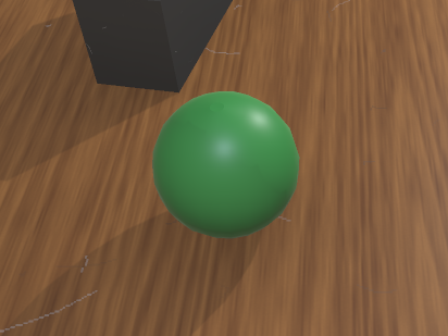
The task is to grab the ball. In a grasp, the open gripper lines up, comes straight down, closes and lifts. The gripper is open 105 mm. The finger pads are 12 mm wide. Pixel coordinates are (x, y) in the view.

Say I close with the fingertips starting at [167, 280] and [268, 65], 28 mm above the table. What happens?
It's held firmly, and lifts cleanly.
